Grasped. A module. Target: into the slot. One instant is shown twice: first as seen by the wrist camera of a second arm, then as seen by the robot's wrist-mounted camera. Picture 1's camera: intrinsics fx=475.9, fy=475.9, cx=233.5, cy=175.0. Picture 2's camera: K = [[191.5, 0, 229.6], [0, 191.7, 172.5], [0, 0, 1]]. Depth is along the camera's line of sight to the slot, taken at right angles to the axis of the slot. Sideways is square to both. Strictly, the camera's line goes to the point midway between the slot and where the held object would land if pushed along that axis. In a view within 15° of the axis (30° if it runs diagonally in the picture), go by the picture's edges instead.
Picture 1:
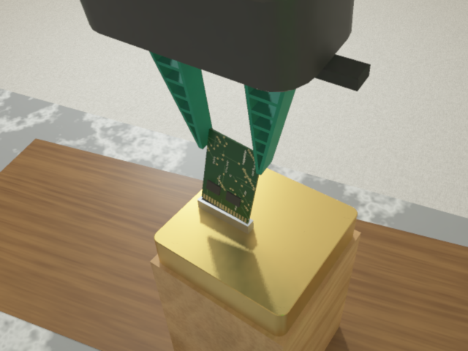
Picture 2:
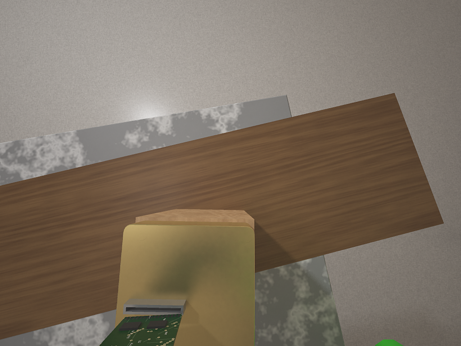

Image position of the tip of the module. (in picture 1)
(224, 209)
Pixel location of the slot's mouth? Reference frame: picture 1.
(224, 209)
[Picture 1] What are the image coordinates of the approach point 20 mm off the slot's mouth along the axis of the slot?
(222, 186)
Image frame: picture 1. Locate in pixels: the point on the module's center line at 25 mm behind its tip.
(229, 178)
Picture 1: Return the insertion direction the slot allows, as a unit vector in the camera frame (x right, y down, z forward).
[0.04, 0.72, 0.69]
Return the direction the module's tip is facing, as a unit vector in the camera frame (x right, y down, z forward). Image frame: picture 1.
[-0.13, 0.75, 0.65]
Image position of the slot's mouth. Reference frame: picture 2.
(153, 309)
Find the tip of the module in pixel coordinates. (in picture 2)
(154, 316)
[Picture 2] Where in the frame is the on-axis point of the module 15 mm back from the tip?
(146, 329)
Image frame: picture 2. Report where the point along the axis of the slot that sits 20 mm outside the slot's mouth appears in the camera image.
(138, 331)
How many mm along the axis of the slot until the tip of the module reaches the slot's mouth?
3.1 mm
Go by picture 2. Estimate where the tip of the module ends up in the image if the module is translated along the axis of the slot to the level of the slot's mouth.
(155, 313)
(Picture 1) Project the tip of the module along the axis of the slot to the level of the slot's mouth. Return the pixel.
(224, 213)
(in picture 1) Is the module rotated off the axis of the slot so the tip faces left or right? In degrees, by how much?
left, 10°
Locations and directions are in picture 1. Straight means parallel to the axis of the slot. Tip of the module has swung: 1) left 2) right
1
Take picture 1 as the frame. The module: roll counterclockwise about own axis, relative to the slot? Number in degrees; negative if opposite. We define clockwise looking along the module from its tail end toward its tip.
1
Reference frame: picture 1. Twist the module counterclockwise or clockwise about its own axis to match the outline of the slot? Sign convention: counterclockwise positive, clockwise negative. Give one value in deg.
-1
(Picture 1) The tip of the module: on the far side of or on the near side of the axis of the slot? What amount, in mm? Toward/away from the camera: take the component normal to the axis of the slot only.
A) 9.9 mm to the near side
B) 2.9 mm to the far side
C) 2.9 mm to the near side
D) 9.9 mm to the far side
C
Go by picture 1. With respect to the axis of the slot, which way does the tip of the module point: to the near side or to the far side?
near side
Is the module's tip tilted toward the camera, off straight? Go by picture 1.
Yes.
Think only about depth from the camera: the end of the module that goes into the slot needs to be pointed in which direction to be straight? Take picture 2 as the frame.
Toward the camera
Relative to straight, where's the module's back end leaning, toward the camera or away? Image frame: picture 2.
It's leaning toward the camera.
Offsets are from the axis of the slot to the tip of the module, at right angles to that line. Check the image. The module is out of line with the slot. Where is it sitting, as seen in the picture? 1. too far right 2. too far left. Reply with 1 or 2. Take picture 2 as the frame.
1
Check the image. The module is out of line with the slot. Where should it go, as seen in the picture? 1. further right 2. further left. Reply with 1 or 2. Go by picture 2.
2
